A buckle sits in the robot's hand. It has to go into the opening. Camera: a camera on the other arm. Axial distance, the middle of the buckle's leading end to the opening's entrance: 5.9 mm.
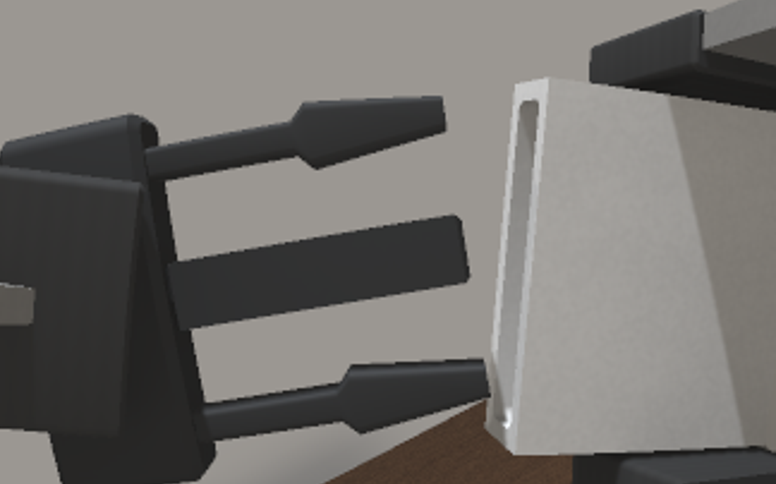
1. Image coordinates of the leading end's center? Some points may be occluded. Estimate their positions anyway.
(465, 246)
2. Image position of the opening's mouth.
(514, 264)
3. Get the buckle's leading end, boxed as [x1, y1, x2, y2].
[441, 94, 491, 398]
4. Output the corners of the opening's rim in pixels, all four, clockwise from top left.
(519, 101), (539, 98), (510, 431), (492, 416)
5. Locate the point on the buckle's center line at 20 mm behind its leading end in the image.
(261, 281)
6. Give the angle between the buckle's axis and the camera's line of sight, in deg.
89
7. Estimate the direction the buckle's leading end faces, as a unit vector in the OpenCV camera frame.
[0.98, -0.16, 0.11]
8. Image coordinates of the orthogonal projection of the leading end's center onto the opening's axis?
(457, 261)
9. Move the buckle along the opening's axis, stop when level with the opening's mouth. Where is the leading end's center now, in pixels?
(523, 250)
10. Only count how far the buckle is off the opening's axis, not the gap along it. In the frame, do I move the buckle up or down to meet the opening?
down
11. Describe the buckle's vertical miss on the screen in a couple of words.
Too far up
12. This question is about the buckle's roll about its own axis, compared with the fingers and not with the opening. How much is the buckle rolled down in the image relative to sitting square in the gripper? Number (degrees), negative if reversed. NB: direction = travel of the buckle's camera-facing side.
-6
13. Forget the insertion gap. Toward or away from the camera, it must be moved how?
Away from the camera
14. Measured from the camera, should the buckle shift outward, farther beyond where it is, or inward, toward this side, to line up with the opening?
Outward
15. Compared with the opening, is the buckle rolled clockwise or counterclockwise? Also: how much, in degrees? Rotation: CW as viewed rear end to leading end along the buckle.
3° counterclockwise
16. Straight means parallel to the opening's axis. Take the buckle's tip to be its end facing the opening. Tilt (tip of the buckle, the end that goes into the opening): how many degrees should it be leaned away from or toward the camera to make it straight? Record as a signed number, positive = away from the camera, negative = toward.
16°
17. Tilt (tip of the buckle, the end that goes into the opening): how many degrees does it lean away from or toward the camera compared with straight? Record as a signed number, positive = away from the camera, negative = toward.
-16°
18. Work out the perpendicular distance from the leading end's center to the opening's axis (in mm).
2.7
